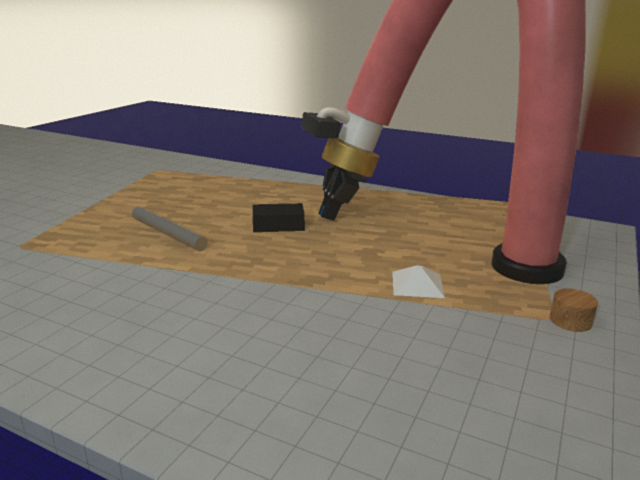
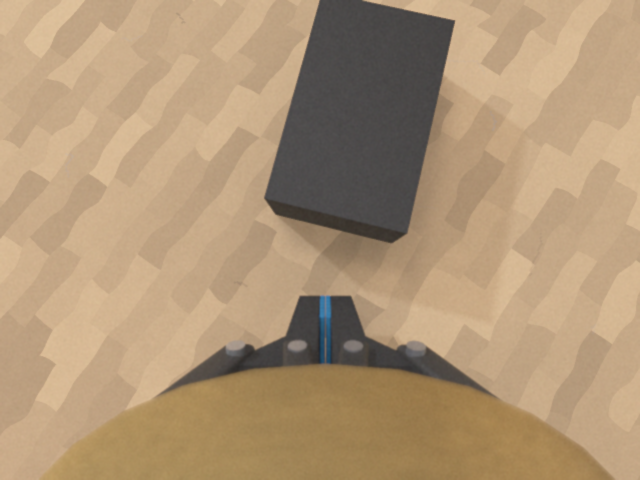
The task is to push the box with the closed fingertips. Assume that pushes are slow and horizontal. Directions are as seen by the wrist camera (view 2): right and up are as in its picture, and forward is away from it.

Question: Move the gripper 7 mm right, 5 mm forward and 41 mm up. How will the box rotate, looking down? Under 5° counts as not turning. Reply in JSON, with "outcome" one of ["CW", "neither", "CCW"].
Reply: {"outcome": "neither"}

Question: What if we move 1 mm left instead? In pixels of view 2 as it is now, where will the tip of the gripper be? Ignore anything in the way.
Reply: (323, 324)

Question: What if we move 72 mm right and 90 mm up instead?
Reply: (526, 72)

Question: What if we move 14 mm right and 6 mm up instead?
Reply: (363, 307)

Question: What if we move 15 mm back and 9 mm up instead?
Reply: (326, 308)
